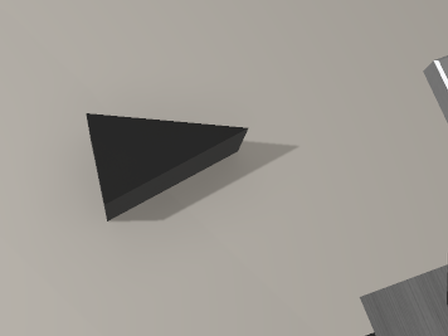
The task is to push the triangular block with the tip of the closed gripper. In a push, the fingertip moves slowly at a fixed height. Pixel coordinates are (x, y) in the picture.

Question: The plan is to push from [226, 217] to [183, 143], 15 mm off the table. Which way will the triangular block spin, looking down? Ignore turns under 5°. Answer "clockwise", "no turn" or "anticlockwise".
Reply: anticlockwise
